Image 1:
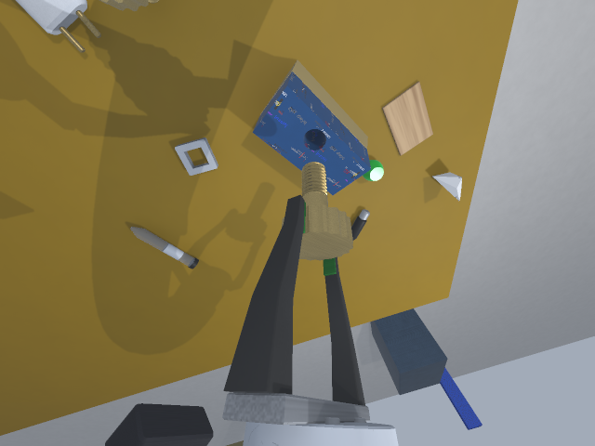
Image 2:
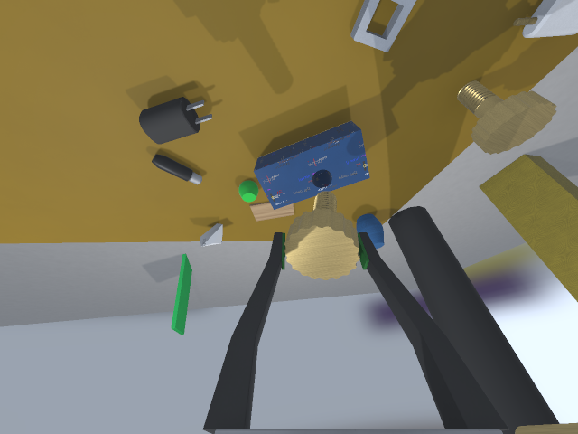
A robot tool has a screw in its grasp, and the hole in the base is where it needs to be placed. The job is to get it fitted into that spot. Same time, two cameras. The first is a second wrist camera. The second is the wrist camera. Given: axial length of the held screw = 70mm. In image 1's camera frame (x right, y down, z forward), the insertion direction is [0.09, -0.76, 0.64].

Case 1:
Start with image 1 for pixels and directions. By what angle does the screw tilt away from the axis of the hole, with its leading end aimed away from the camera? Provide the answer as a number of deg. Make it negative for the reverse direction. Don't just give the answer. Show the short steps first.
Leading end at (313, 169)
50 mm back along its center line: (315, 222)
If it were straight, that would be at (310, 214)
The difference has a component of 8.3 px away from the camera
At about 0.95 px/mm, that's 8.3 / 0.95 = 8.7 mm
Its back end leans asin(8.7 / 50) = 10° that way, so its leading end points towards the camera
Answer: -10

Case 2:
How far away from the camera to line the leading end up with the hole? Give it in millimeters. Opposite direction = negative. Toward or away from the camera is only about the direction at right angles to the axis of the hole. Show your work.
Image 1: leading end at (313, 169), hole at (314, 140)
Image 2: leading end at (325, 200), hole at (322, 179)
Let g be the gap along the axis, d the offset away from image 1's camera, and s the offset to the right in image 1
s ≈ 1.0 mm
In image 1 it looks 22.9 mm out along the axis: 0.48 g + 0.88 d = 22.9
In image 2 it looks 19.0 mm out along the axis: 0.46 g - 0.65 d + 0.6 s = 19.0
Solving: g = 43.4 mm, d = 2.4 mm
Answer: -2.4

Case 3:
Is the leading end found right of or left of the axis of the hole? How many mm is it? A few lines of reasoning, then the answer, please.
Leading end at (313, 169), hole at (314, 140)
Gap along the axis ≈ 43.4 mm
Pushed straight in, it lands at (315, 142)
Its miss has a component of 1.0 px right
Scale that way ≈ 1.05 px/mm
Offset = 1.0 / 1.05 = 1.0 mm
Answer: right, 1.0 mm
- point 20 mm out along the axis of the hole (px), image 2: (324, 187)
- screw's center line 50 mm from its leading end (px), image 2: (322, 235)
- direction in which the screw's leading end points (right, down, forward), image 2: [0.19, -0.57, 0.80]
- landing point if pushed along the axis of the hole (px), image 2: (319, 178)

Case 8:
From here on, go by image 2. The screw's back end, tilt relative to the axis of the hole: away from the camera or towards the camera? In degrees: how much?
towards, 4 deg

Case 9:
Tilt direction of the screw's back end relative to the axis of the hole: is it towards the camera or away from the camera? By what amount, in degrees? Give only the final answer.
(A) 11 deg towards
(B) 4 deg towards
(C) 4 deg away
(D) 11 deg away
B
